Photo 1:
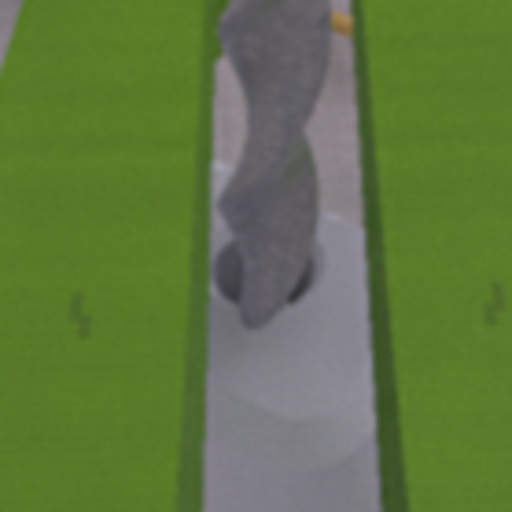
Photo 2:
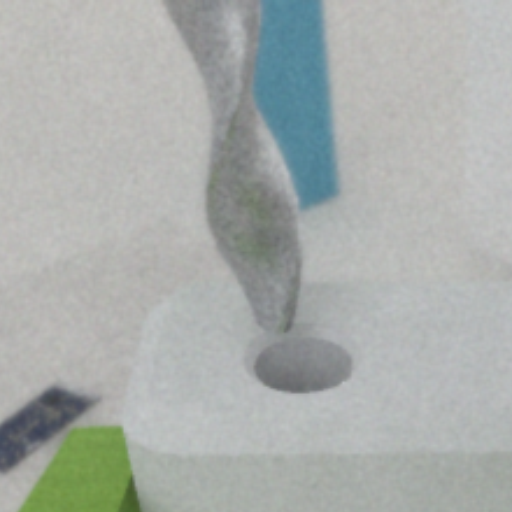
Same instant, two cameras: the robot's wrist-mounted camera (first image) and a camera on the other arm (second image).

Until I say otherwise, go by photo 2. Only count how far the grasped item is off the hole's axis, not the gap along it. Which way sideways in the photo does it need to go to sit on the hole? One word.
right
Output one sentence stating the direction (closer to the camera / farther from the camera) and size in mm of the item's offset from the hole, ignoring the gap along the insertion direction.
The item is 4 mm farther from the camera.
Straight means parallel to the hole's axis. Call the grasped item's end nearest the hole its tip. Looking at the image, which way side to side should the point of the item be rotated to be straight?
Left
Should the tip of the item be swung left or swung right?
It should be swung left.
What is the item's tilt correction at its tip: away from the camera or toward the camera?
The tip needs 5° away from the camera.
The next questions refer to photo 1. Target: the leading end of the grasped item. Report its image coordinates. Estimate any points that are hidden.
(264, 290)
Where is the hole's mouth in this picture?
(263, 263)
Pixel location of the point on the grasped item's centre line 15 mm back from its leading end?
(269, 163)
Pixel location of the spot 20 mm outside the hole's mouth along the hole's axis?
(257, 63)
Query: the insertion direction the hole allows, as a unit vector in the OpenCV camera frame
[-0.03, 0.76, 0.65]
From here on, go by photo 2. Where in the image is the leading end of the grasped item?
(272, 313)
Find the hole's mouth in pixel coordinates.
(303, 357)
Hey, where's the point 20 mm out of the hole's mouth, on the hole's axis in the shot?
(285, 104)
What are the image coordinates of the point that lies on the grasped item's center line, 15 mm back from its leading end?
(235, 123)
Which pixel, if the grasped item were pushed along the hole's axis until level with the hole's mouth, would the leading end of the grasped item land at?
(274, 332)
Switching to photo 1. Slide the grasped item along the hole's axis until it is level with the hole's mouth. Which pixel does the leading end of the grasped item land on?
(264, 306)
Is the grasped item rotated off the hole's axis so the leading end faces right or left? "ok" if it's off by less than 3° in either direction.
ok
